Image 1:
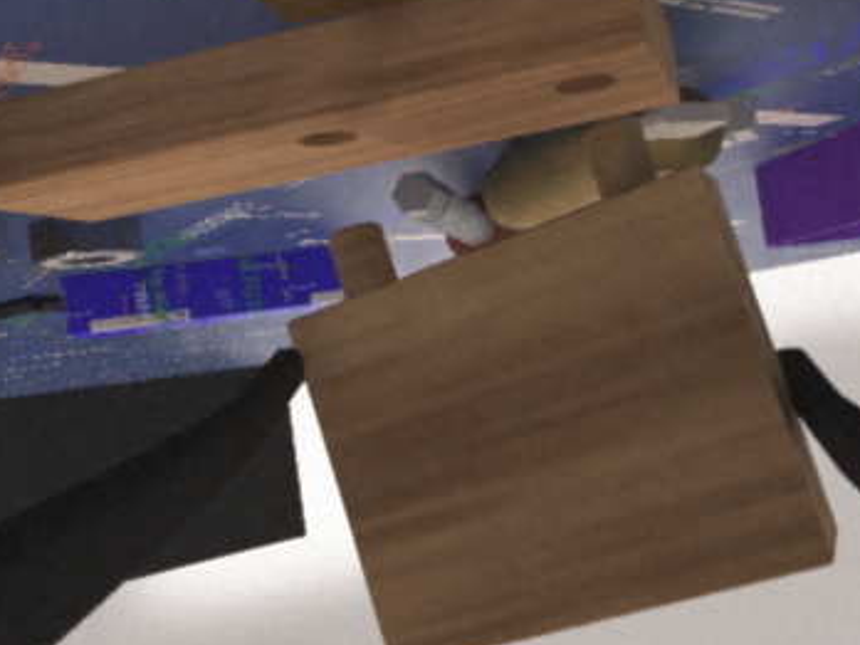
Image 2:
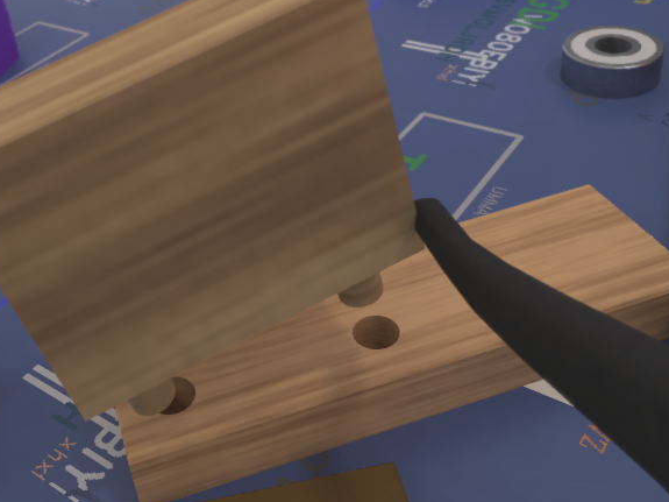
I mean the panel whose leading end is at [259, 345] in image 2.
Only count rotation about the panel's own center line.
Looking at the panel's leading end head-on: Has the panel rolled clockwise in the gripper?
Yes

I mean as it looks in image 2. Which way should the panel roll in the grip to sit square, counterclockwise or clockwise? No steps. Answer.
Clockwise

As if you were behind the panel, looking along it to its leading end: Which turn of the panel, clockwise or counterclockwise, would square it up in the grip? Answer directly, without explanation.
Clockwise

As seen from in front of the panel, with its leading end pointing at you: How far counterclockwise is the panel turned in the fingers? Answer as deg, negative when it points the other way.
-19
